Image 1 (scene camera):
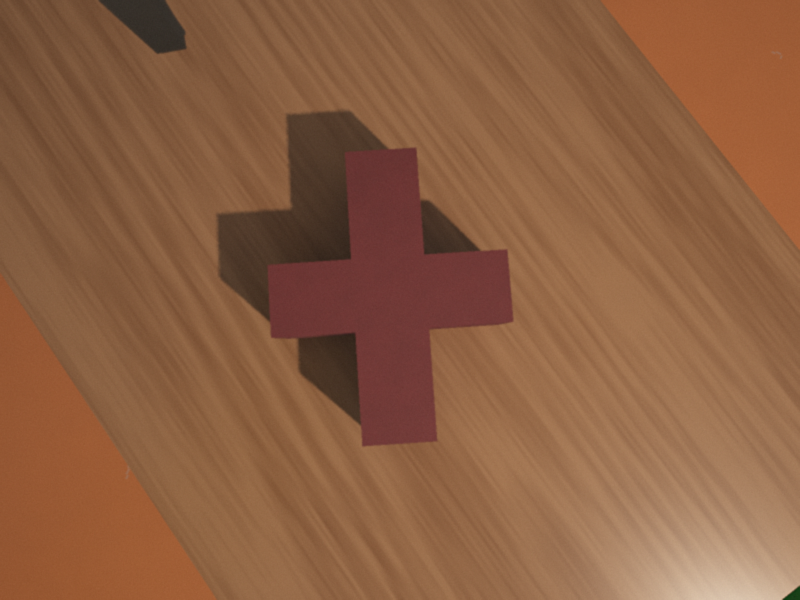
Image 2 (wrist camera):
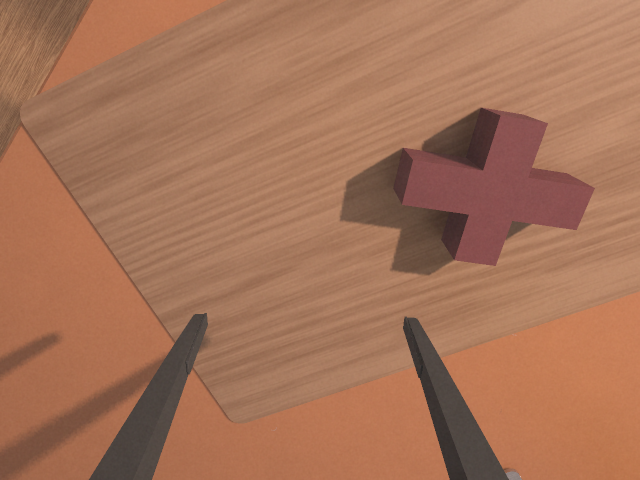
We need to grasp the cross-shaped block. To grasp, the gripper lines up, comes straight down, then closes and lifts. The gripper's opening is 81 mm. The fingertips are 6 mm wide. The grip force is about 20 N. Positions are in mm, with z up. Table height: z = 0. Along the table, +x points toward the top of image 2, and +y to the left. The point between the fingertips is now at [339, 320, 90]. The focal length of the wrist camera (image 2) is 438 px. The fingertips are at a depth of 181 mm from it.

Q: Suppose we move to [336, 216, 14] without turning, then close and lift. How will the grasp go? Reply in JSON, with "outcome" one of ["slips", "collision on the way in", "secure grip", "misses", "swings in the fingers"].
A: {"outcome": "secure grip"}
